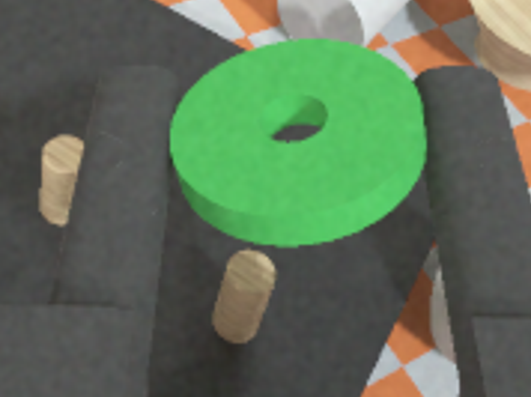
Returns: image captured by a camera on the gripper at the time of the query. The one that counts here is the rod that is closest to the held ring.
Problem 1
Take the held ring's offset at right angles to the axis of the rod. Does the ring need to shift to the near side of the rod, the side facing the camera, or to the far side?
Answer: far
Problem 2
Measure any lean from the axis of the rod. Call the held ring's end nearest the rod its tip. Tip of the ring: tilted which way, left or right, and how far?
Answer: 22° to the right
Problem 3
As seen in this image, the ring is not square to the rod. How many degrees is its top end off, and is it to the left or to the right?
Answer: 22 degrees, to the left
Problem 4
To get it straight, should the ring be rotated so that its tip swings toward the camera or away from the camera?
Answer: Away from the camera
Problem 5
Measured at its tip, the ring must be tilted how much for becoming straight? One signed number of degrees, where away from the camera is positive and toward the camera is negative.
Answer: +3°
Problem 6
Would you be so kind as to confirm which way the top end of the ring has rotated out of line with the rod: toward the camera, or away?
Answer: Away
